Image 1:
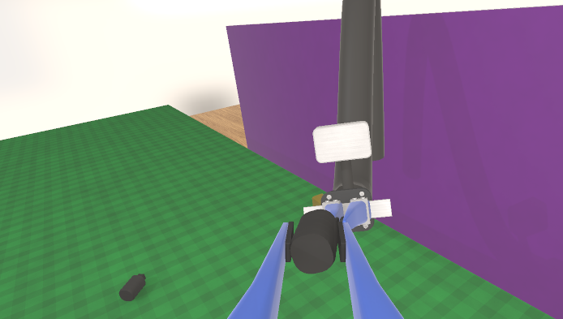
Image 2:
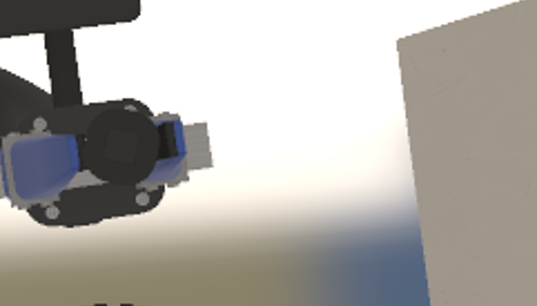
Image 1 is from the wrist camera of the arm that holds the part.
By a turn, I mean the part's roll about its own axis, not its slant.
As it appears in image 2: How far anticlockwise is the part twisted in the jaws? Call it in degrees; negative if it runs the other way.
-19

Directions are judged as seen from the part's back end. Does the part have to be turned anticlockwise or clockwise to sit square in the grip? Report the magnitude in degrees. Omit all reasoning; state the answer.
19° clockwise

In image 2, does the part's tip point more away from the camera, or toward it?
toward

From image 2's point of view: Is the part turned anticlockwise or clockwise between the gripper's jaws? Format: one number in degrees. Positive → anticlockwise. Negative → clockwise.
-19

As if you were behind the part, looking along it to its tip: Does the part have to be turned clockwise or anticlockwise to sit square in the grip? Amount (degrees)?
19° clockwise
